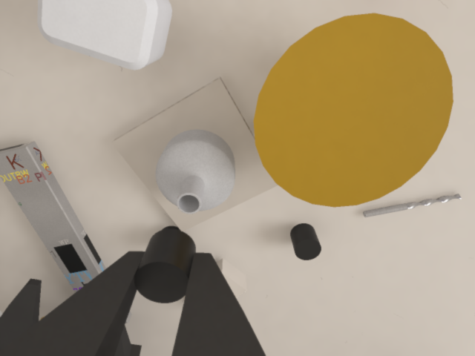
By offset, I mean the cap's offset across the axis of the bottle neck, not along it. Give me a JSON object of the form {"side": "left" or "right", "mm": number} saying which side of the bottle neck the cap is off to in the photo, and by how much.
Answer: {"side": "left", "mm": 2}
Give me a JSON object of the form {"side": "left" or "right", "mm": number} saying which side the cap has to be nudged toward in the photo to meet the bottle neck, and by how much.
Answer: {"side": "right", "mm": 2}
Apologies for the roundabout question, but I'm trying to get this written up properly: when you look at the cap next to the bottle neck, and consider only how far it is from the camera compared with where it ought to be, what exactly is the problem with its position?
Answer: It's too close to the camera
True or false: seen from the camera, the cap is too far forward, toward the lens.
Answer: True
